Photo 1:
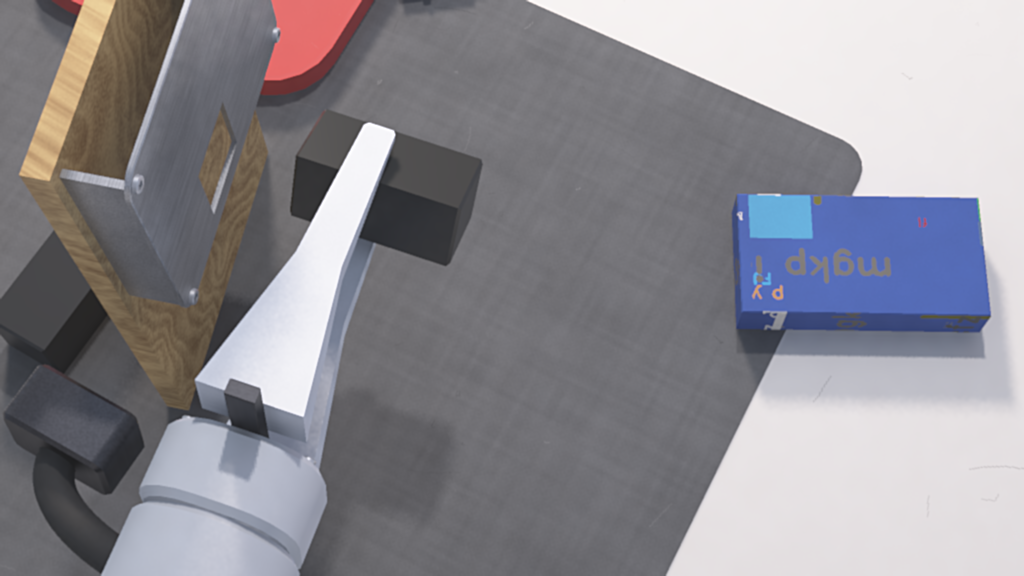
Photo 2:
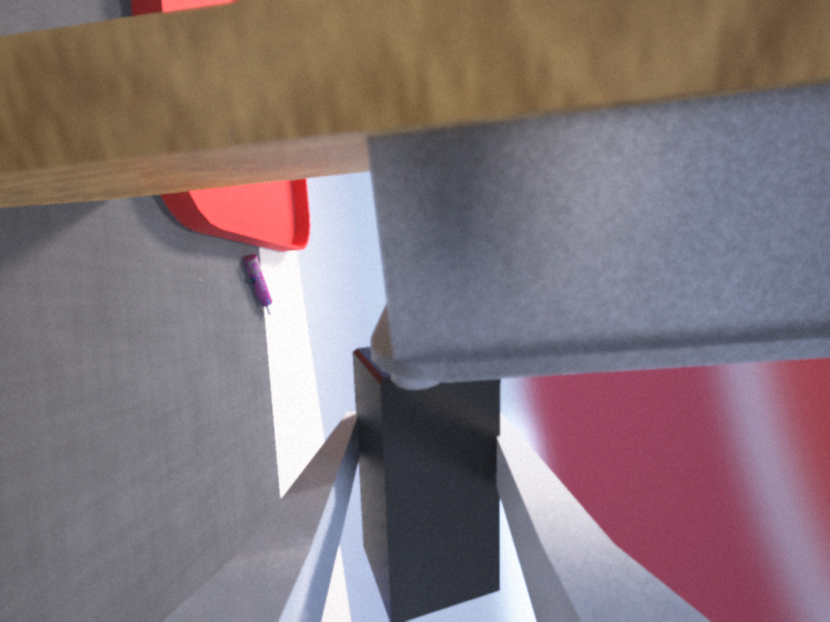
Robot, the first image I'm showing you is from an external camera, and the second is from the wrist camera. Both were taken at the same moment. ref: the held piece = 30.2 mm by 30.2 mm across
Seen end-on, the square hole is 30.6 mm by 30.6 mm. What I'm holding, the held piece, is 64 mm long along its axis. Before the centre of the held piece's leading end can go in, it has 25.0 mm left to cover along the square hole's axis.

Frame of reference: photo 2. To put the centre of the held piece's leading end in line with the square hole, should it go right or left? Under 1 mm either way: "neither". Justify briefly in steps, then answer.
Tip at [420, 354], square hole at [525, 265]
Gap along the axis ≈ 25.0 mm
Pushed straight in, it lands at [410, 260]
Its miss has a component of 112.8 px left
Scale that way ≈ 4.47 px/mm
Offset = 112.8 / 4.47 = 25.2 mm
Answer: Right
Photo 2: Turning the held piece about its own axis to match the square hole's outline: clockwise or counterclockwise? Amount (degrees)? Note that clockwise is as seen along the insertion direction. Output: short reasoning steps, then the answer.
Across its tip, its midline runs from [368, 361] to [468, 348]
Matched to the square hole, that would run from [368, 355] to [474, 354]
So it's rolled about 24° clockwise
Answer: 24° counterclockwise
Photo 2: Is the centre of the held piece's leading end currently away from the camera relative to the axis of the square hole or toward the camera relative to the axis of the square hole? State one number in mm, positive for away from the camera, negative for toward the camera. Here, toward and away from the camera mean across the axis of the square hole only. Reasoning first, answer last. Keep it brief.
Photo 2: tip at [420, 354], square hole at [525, 265]
Photo 1: tip at [306, 161], square hole at [218, 158]
Let g be the gap along the axis, d the offset away from photo 2's camera, and s the offset to the right in photo 2
s ≈ -25.2 mm
In photo 2 it looks 21.8 mm out along the axis: 0.98 g - 0.2 d - 0.03 s = 21.8
In photo 1 it looks -5.2 mm across the axis (down is positive): -0.92 d - 0.4 s = -5.2
Solving: g = 24.9 mm, d = 16.6 mm
Answer: 16.6
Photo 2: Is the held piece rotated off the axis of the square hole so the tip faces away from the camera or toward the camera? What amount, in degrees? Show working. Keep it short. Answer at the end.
Tip at [420, 354]
50 mm back along its center line: [425, 525]
If it were straight, that would be at [437, 512]
The difference has a component of 14.1 px toward the camera
At about 2.55 px/mm, that's 14.1 / 2.55 = 5.5 mm
Its rear end leans asin(5.5 / 50) = 6° that way, so its tip points away from the camera
Answer: 6° away
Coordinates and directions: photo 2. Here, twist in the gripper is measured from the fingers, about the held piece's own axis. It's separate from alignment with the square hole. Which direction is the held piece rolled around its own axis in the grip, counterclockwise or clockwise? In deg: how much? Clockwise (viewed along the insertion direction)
20° clockwise
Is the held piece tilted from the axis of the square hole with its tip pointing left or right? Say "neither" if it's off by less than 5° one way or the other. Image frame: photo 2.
neither
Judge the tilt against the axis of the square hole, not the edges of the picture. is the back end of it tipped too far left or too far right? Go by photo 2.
left
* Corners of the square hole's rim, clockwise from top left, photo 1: [222, 101], [236, 142], [214, 214], [198, 176]
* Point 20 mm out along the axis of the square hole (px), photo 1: [271, 168]
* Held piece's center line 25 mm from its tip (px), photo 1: [368, 181]
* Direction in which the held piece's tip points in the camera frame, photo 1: [-0.95, -0.31, 0.07]
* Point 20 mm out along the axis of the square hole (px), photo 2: [528, 355]
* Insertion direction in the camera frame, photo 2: [-0.10, -0.95, -0.28]
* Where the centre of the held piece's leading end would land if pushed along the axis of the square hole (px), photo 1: [242, 149]
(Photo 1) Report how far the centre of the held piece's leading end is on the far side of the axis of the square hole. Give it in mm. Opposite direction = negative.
29.9
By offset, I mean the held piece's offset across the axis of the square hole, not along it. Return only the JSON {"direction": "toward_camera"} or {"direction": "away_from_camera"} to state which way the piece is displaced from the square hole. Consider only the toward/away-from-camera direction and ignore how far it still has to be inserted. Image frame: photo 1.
{"direction": "away_from_camera"}
